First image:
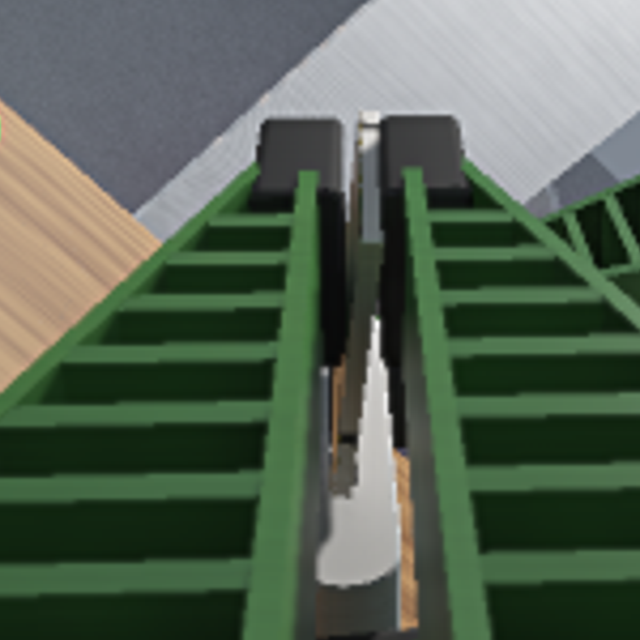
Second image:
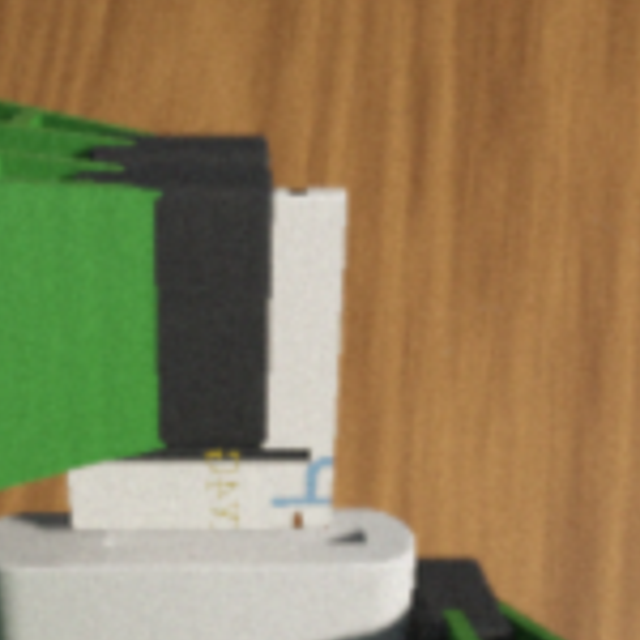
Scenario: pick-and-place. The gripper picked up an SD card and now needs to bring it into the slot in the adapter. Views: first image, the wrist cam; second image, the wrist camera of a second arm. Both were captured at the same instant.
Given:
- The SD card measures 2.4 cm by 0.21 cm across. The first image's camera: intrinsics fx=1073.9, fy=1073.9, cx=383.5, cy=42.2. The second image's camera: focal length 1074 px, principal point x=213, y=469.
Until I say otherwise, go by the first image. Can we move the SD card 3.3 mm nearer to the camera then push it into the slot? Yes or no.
No. That move goes the wrong way. Tilt the SD card's back end 6° to the left, pivoting on its leading end. Turn it 2° anticlockwise, as seen from its back end. Shift the SD card 3.3 mm further from the camera. Then push it straight in.
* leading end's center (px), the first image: x=342, y=411
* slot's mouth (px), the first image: x=341, y=400
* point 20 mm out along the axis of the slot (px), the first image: x=337, y=257
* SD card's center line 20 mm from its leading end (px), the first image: x=358, y=266
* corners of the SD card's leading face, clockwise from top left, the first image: x=334, y=337, x=351, y=338, x=351, y=499, x=330, y=498
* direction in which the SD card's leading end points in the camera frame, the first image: [-0.10, 0.90, 0.43]
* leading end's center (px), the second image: x=201, y=523
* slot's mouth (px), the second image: x=236, y=536
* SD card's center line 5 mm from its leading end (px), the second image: x=200, y=479
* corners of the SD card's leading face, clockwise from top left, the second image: x=77, y=517, x=327, y=516, x=329, y=529, x=74, y=530
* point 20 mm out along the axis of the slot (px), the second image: x=238, y=339
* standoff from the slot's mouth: 1.5 mm
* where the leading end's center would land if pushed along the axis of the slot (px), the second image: x=201, y=536
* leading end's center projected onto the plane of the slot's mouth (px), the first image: x=342, y=421
